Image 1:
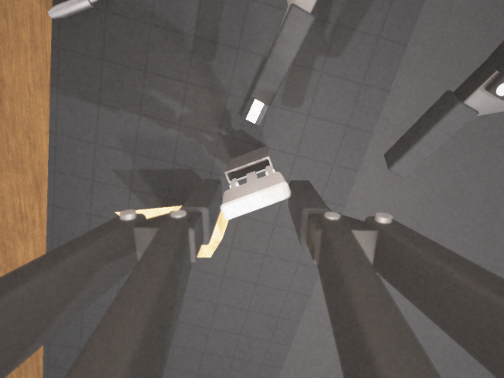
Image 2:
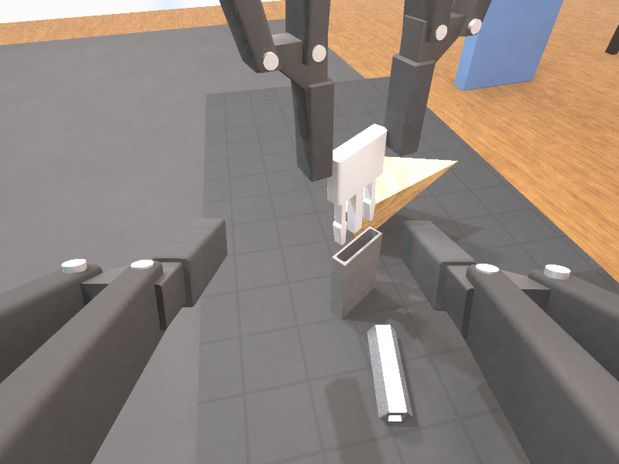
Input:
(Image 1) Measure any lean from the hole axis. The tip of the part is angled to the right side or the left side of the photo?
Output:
It is angled to the left side.
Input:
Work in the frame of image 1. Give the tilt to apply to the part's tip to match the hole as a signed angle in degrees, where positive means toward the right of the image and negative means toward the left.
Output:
+3°
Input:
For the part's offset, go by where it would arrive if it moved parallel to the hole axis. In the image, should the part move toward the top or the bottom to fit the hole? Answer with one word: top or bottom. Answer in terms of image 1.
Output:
top
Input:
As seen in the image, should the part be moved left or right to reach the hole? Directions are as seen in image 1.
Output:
Left
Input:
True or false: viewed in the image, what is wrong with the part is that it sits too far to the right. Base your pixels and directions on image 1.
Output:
True
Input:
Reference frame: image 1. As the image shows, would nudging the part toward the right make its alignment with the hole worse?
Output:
Yes
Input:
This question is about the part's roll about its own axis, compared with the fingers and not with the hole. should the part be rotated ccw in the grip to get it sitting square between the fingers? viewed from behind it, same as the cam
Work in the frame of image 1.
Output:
no
